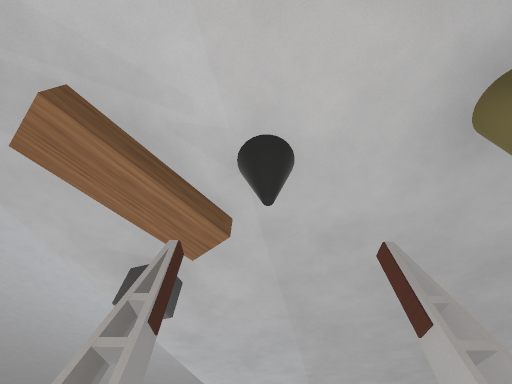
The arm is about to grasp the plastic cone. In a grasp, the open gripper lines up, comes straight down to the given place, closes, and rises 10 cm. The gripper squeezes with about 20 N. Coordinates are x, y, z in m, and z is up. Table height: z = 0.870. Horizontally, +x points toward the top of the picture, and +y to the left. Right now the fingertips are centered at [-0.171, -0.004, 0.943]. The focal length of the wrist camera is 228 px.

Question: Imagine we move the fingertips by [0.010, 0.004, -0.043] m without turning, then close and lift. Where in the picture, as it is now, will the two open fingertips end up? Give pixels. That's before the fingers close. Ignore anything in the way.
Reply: [192, 178] and [345, 179]

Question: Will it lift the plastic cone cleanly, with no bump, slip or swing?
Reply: Yes.

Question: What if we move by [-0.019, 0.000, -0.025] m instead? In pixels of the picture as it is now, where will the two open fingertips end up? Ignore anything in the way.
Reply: [199, 237] and [350, 238]

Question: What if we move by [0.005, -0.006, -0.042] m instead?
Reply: [210, 185] and [361, 186]

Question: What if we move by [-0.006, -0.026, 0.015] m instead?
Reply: [238, 285] and [454, 287]
